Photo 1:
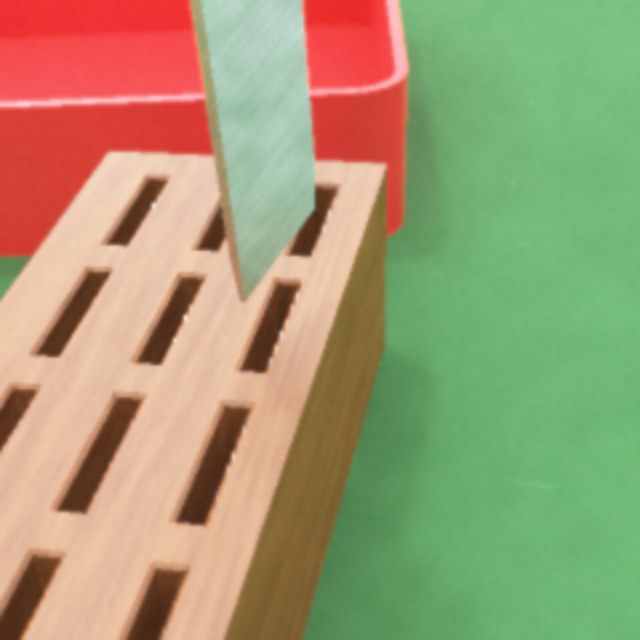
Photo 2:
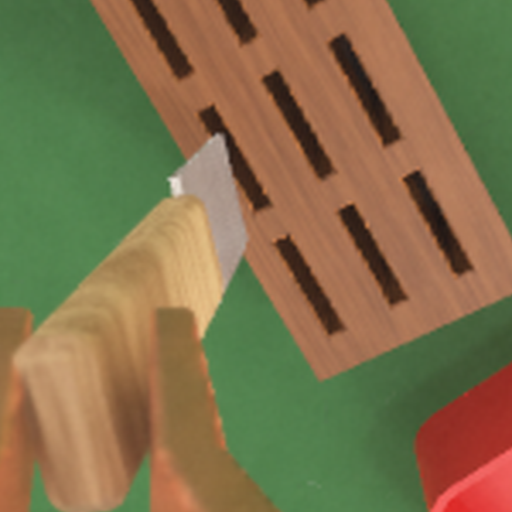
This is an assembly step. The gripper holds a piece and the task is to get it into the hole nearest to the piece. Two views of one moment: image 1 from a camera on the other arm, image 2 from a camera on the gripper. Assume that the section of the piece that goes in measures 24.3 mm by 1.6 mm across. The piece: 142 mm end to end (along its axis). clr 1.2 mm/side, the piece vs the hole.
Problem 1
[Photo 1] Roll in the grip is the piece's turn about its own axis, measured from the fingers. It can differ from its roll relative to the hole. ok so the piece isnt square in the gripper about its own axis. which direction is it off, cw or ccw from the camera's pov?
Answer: ccw
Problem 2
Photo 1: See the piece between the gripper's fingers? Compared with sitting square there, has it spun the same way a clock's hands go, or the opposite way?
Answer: It has spun the opposite way to a clock's hands, by 14°.
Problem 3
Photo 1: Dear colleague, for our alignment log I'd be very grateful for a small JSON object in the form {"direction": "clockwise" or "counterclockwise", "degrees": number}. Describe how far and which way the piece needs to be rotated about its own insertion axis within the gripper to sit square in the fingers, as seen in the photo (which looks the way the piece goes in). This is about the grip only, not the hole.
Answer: {"direction": "clockwise", "degrees": 14}
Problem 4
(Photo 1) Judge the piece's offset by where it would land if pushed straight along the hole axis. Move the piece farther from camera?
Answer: No
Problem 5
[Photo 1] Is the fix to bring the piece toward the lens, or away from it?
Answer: Toward the lens, 1.9 mm.
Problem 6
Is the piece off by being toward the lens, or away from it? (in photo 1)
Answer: Away from the lens, 1.9 mm.
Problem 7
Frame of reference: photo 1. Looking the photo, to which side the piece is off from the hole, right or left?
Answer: Right
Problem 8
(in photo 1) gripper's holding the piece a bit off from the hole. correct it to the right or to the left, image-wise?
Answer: to the left
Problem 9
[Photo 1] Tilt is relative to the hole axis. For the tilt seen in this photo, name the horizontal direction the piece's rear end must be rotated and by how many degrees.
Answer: Right, 3°
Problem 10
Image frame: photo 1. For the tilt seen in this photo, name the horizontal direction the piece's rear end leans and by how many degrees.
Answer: Left, 3°
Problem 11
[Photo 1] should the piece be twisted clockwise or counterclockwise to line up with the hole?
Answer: counterclockwise
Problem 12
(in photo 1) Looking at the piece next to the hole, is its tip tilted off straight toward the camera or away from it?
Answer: Its tip is tilted off away from the camera.
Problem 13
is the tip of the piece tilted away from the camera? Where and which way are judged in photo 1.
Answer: yes
